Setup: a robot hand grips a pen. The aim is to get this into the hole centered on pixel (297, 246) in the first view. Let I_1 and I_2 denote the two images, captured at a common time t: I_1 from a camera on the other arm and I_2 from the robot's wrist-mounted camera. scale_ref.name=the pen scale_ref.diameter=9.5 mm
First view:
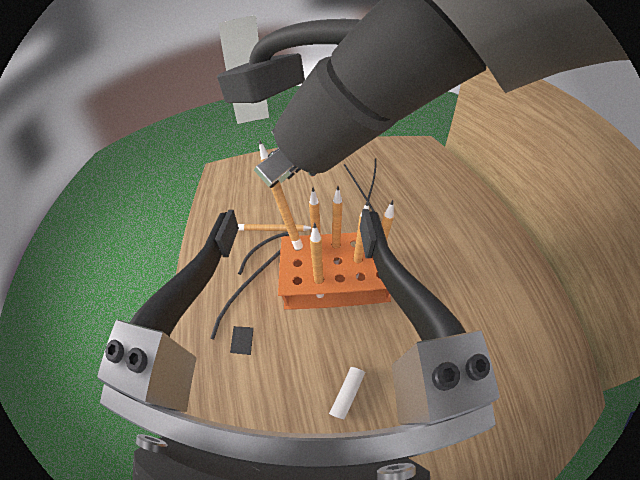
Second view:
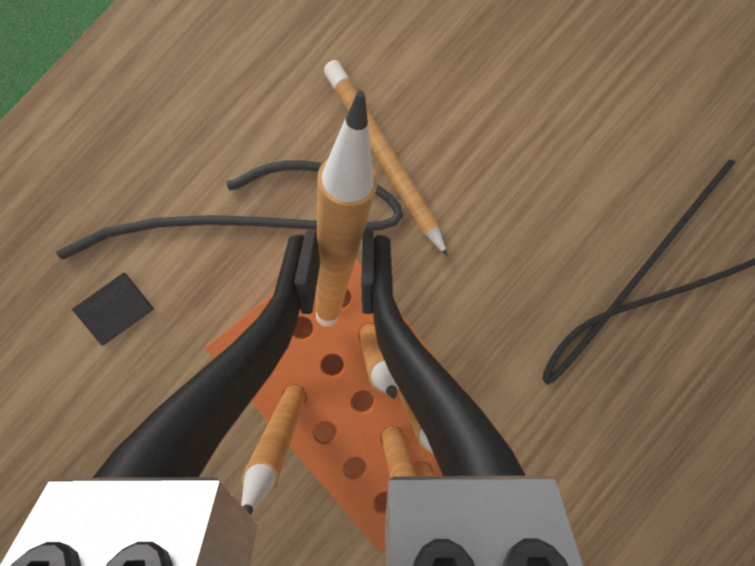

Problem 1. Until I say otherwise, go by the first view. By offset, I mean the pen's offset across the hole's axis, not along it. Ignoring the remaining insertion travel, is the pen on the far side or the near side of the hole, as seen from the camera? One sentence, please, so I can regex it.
It is on the near side.
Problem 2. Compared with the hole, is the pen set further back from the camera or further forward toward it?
Further forward
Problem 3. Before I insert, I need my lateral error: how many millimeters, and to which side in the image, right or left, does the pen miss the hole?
1.0 mm, right
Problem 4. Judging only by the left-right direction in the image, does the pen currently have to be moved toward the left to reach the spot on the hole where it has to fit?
Yes
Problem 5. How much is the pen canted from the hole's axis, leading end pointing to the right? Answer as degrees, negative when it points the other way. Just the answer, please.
9
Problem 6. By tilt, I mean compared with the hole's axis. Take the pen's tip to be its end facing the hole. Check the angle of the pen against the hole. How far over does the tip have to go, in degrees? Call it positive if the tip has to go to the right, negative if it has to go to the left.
-9°
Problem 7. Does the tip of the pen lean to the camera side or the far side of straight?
It leans to the camera side, by 17°.
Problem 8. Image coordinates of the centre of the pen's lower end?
[299, 247]
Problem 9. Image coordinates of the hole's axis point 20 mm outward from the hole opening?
[295, 235]
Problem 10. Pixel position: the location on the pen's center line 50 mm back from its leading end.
[283, 207]
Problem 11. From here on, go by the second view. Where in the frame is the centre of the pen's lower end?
[327, 315]
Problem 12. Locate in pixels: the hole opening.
[340, 297]
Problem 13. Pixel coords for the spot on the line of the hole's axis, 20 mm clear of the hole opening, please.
[339, 301]
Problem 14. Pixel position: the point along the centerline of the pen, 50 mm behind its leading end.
[332, 279]
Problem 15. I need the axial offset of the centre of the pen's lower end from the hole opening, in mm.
9.5 mm
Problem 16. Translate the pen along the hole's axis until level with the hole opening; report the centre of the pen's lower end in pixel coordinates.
[328, 313]
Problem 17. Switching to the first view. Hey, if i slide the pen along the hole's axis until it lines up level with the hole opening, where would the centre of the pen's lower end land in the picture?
[299, 252]
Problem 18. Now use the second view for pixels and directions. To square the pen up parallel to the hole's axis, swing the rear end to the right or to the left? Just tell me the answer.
left
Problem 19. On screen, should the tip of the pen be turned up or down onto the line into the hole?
up
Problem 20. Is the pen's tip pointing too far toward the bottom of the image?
Yes
